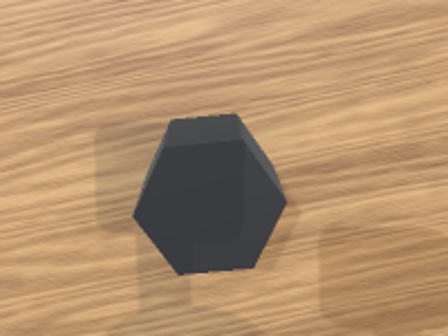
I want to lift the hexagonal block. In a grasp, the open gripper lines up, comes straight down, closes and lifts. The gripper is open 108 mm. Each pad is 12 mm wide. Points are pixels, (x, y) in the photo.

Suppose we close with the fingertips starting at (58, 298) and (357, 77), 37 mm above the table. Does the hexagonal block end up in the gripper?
Yes
